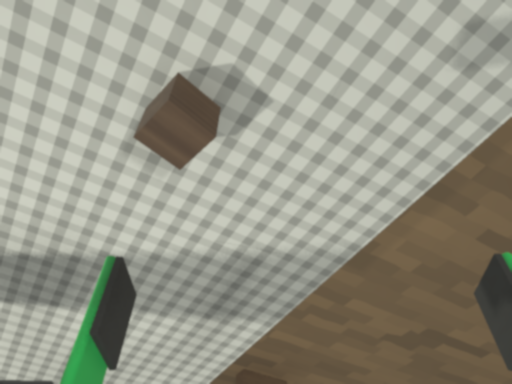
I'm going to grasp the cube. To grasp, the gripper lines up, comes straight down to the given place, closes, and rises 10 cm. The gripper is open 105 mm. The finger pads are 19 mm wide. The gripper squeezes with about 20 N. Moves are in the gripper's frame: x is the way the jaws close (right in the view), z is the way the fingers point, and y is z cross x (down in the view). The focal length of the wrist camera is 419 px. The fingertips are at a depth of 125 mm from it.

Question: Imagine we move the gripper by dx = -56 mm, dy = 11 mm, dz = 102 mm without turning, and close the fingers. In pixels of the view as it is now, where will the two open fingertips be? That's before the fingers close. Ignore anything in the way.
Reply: [74, 129] and [281, 126]

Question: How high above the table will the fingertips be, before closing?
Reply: 20 mm

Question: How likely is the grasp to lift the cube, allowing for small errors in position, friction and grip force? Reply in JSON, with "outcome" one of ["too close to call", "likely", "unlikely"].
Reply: {"outcome": "likely"}

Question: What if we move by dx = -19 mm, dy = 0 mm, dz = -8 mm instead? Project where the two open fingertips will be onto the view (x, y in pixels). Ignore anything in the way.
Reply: [57, 297] and [423, 296]

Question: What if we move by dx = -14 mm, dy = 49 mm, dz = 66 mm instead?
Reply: [156, 231] and [368, 229]
